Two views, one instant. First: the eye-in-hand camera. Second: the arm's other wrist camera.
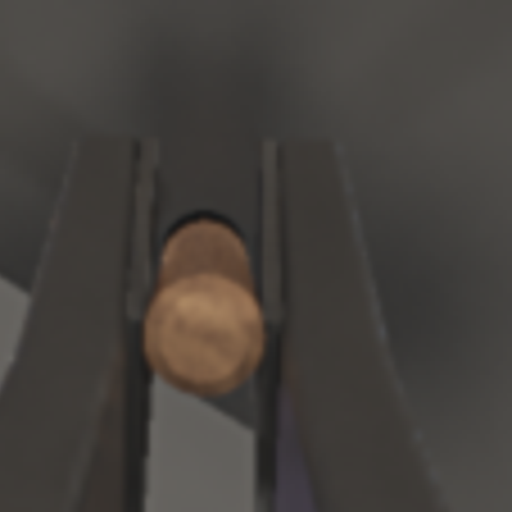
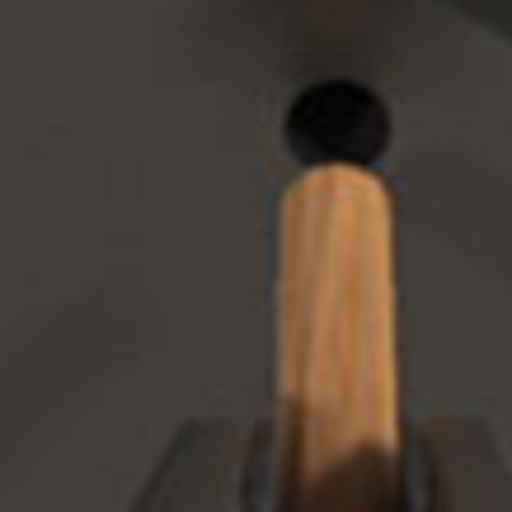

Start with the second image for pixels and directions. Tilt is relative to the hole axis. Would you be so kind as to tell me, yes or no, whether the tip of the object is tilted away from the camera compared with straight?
No
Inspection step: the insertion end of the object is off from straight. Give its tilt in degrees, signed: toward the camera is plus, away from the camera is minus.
6.2°
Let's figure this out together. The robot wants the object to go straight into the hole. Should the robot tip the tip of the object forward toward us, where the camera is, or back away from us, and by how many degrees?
Back away from us, 6.2 degrees.
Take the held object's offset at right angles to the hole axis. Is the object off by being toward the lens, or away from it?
Away from the lens, 0.8 mm.
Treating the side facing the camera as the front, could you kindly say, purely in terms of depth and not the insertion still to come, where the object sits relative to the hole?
Behind it
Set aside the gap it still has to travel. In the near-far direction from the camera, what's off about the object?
It's too far from the camera.
